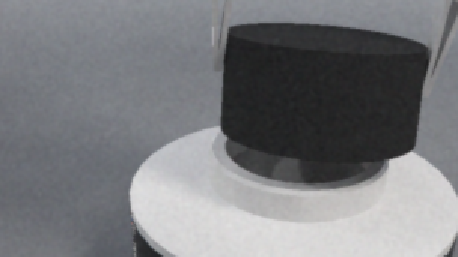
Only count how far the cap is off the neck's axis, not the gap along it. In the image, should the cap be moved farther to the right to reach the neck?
No

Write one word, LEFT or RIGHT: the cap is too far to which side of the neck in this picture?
RIGHT

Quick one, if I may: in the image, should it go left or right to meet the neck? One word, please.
left

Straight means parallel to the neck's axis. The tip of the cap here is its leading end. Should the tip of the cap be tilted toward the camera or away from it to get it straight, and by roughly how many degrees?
Away from the camera, 10°
